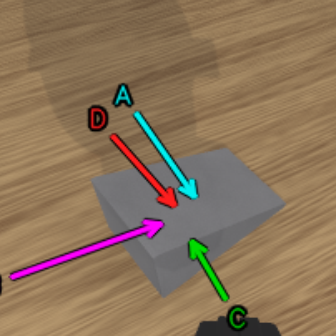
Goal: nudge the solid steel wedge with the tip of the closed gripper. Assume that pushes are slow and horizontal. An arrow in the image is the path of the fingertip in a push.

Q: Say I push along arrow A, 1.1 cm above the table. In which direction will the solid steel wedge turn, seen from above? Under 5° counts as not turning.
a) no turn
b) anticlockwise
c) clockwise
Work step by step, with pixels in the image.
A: The push goes from [136, 114] to [194, 195].
In the image, it goes mostly down.
The center of mass is at [179, 213].
The push's line passes right of the center of mass.
Pushing down, right of the center of mass, turns it clockwise.
Answer: c
